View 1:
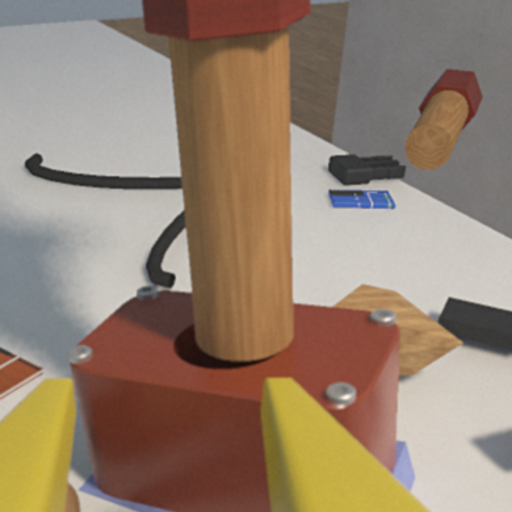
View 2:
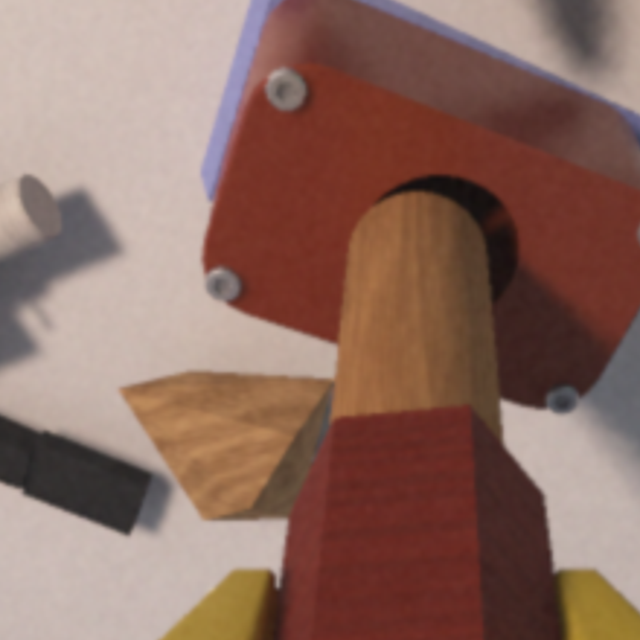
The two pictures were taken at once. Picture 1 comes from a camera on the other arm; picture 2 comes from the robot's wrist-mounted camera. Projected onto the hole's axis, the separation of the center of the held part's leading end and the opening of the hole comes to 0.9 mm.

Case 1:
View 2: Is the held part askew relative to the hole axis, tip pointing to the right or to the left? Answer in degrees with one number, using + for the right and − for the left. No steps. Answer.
1

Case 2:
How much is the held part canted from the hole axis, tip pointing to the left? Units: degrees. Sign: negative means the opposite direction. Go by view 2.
-1

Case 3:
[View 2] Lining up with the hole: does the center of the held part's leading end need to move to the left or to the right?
Right

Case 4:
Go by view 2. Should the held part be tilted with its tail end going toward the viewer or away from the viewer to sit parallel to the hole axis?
Away
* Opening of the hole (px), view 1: (229, 340)
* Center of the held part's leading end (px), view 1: (244, 334)
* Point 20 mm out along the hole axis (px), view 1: (223, 268)
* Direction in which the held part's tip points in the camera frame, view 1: [0.10, 0.84, 0.54]
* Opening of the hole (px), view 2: (438, 253)
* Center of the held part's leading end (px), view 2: (417, 259)
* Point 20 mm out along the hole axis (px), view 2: (442, 308)
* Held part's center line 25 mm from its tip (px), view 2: (416, 326)
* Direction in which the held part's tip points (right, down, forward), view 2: [0.00, -0.64, 0.77]
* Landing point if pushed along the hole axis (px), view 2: (417, 256)
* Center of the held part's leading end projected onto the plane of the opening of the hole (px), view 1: (244, 338)
